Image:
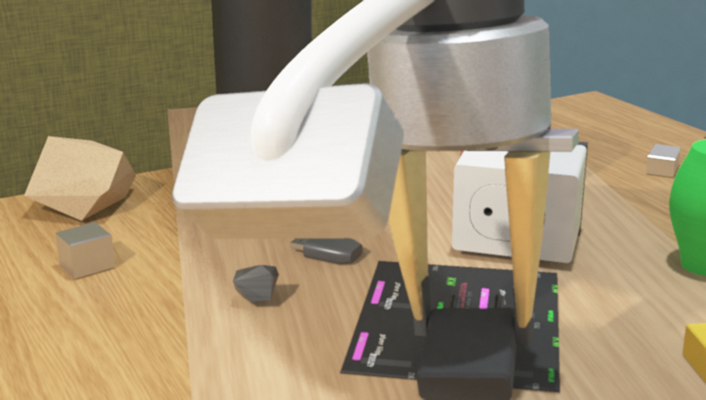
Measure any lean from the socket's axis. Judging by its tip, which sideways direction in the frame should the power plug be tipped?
Right
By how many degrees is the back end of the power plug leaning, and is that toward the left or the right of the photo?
7.4°, toward the right.
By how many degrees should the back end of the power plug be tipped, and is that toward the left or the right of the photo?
7.4°, toward the left.
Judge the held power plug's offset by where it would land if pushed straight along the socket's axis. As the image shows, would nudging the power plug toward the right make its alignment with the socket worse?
Yes
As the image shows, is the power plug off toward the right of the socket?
Yes
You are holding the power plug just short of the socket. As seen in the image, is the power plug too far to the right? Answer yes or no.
Yes
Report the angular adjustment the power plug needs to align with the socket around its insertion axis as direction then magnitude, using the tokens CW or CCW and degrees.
CW 6.3
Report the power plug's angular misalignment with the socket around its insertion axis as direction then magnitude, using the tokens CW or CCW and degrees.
CCW 6.3
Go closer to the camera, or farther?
Closer.
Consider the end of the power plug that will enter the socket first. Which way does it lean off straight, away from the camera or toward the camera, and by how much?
Toward the camera, 4.5°
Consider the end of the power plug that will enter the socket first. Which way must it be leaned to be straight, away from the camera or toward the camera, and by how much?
Away from the camera, 4.5°
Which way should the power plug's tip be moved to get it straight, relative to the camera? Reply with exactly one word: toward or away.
away
